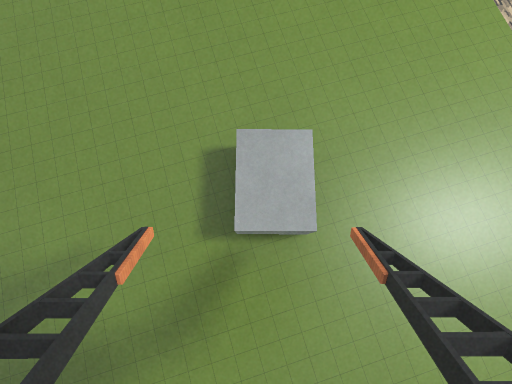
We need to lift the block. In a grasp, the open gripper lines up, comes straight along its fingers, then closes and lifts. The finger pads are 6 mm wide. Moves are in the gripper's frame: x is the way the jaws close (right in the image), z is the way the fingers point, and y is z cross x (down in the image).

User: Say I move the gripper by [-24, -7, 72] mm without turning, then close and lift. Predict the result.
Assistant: A finger hits the block on the way in.

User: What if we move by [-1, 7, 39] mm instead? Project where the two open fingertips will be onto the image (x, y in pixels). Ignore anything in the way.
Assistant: [174, 210] and [327, 210]

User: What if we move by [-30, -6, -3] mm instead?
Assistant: [91, 223] and [295, 223]
